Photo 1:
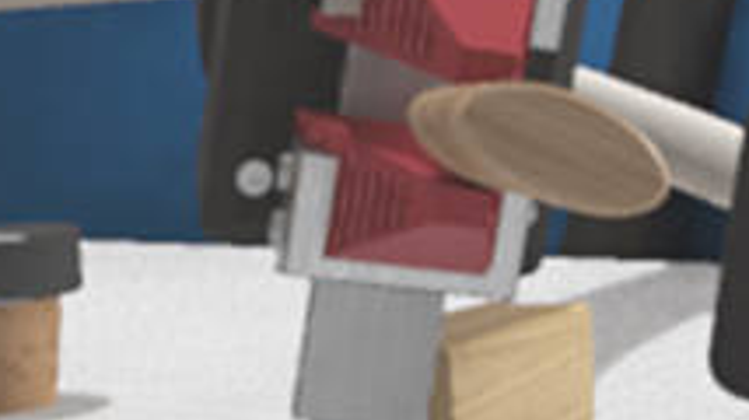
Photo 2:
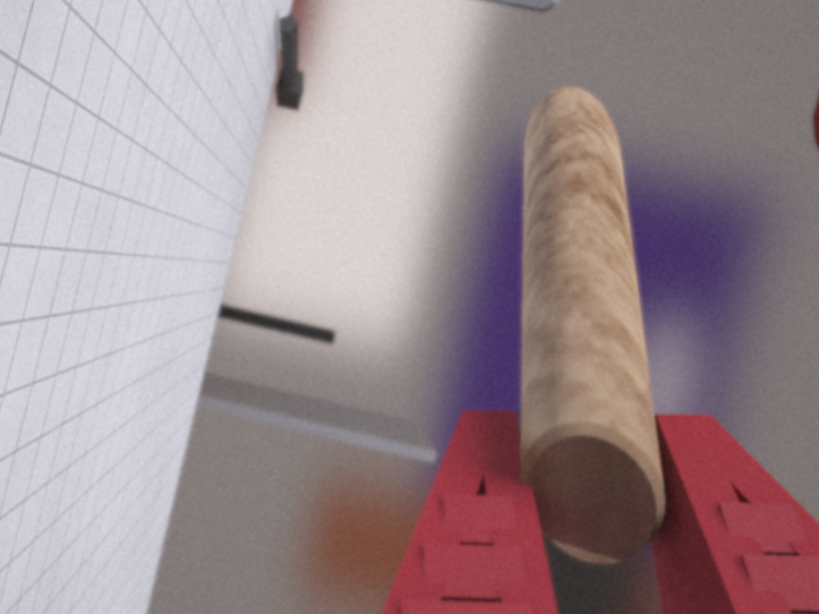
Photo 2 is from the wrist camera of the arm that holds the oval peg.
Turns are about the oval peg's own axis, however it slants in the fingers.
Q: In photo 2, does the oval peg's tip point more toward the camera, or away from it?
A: Away
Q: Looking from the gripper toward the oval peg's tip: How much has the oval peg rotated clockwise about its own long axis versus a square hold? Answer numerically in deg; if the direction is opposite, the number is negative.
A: -14
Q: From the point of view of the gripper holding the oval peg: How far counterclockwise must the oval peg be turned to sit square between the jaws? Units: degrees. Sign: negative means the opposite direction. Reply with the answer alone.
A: -14
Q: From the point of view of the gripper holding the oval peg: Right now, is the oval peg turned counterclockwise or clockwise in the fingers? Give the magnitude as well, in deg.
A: Counterclockwise, 14 degrees
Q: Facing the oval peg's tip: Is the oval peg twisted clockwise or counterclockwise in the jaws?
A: Clockwise
